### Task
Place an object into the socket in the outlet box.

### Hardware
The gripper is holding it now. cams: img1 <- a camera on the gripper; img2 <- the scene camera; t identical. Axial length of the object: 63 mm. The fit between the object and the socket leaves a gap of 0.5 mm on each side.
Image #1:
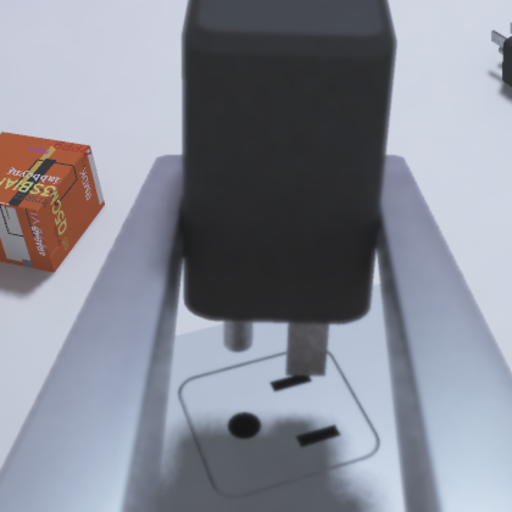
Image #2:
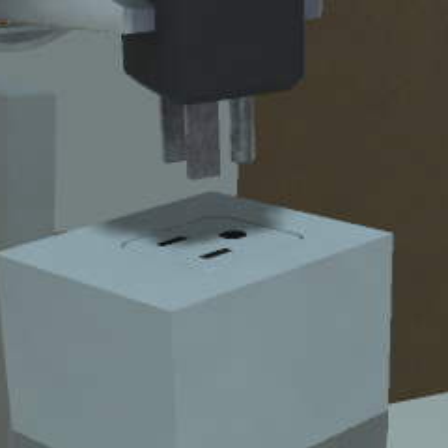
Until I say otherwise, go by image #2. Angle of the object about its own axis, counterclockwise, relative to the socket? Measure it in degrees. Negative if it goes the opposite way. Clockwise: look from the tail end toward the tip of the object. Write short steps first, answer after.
Across its tip, its midline runs from (176, 171) to (253, 158)
Matched to the socket, that would run from (184, 175) to (244, 155)
So it's rolled about 21° clockwise
=> -21

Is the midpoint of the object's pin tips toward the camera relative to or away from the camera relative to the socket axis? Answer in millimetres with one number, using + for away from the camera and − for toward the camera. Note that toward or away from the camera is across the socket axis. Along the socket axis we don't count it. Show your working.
Image #2: tip at (215, 165), socket at (212, 241)
Image #1: tip at (273, 345), socket at (276, 416)
Let g be the gap along the axis, d the offset away from image #2's camera, and s the offset to the right in image #2
s ≈ 1.1 mm
In image #2 it looks 14.7 mm out along the axis: 0.96 g + 0.29 d = 14.7
In image #1 it looks 11.1 mm out along the axis: 0.66 g - 0.7 d + 0.28 s = 11.1
Solving: g = 15.5 mm, d = -0.8 mm
=> -0.8

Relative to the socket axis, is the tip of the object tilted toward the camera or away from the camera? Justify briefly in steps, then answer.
Tip at (215, 165)
20 mm back along its center line: (211, 61)
If it were straight, that would be at (212, 60)
The difference has a component of 0.9 px toward the camera
At about 0.91 px/mm, that's 0.9 / 0.91 = 1.0 mm
Its tail end leans asin(1.0 / 20) = 3° that way, so its tip points away from the camera
=> away
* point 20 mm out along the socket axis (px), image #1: (278, 330)
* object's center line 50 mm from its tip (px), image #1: (285, 79)
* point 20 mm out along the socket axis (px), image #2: (208, 141)
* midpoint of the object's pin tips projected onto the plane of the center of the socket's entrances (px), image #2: (217, 242)
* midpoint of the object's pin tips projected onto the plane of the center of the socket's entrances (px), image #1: (272, 411)

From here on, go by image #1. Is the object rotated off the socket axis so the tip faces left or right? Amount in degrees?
left, 1 deg
